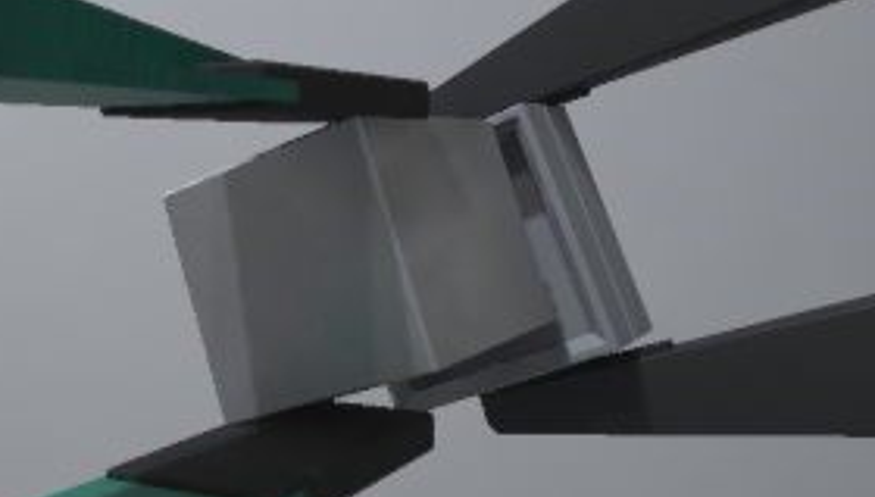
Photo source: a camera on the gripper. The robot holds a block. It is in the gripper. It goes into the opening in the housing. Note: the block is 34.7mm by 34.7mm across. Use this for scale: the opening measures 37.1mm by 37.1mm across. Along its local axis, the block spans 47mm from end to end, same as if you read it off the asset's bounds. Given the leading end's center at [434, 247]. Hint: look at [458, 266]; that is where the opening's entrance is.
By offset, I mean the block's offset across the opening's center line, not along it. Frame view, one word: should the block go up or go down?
down
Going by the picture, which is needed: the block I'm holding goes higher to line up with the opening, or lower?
lower
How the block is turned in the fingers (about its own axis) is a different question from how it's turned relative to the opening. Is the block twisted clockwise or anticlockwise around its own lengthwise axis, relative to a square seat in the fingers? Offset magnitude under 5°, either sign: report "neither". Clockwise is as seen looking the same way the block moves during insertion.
Anticlockwise
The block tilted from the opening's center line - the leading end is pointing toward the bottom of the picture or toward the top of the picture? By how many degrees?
0°
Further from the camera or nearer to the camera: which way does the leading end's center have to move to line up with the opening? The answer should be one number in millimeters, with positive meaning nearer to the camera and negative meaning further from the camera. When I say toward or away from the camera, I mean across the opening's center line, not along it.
1.1
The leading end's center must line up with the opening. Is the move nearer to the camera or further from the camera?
Nearer
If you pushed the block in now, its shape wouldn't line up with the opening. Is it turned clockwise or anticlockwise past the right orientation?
It's turned clockwise past it.
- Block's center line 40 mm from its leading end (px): [315, 271]
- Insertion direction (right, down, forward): [0.50, -0.01, 0.87]
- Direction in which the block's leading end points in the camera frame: [0.49, -0.01, 0.87]
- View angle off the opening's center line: 25°
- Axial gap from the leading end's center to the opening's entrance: 5.5 mm
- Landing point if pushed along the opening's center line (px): [447, 245]
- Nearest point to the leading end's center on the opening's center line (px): [444, 270]
